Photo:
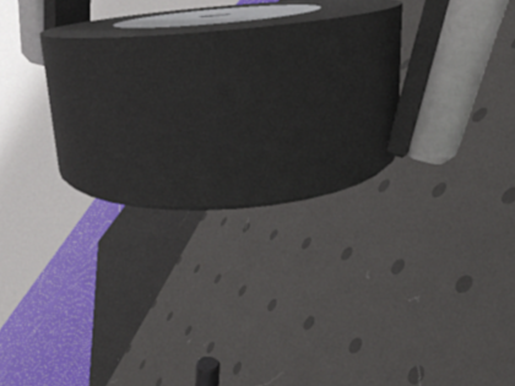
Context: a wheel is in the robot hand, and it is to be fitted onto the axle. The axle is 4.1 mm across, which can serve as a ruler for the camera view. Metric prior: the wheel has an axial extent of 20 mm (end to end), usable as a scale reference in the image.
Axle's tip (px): [208, 362]
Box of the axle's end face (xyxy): [196, 355, 220, 370]
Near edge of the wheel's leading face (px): [219, 212]
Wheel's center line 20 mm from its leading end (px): [215, 17]
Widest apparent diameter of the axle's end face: 24 px
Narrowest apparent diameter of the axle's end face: 15 px
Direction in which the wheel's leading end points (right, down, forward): [0.09, 0.94, 0.32]
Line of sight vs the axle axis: 52.5°
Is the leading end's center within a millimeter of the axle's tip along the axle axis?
No
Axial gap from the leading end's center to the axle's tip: 36.9 mm
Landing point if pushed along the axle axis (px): [213, 356]
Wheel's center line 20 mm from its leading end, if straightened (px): [229, 18]
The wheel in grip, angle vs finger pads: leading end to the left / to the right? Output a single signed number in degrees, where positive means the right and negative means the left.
12.3
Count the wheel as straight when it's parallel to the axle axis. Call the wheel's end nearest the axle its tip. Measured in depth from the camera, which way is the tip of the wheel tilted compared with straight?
Toward the camera
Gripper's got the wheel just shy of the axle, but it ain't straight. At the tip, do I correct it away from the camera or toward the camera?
Away
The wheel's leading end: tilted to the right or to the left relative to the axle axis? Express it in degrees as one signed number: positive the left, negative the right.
-5.7
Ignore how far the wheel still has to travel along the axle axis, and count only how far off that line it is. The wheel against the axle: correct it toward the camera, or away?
toward the camera
